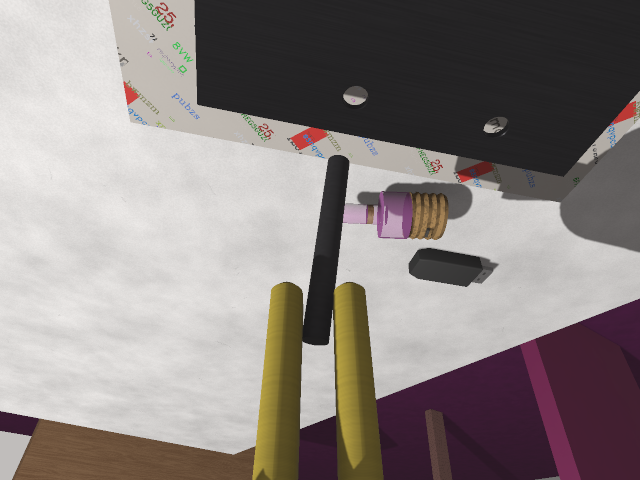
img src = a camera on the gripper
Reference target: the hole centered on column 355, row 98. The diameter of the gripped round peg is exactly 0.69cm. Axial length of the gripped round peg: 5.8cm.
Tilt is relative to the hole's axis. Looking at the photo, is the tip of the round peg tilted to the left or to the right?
To the right.
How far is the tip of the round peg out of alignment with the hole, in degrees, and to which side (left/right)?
6 degrees, right
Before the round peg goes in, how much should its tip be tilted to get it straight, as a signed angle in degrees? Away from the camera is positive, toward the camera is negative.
+9°
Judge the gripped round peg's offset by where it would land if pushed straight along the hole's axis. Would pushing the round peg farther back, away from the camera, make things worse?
Yes
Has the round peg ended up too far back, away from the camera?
Yes
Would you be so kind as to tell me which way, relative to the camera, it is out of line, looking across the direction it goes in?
Away from the camera
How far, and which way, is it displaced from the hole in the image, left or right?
5 mm left
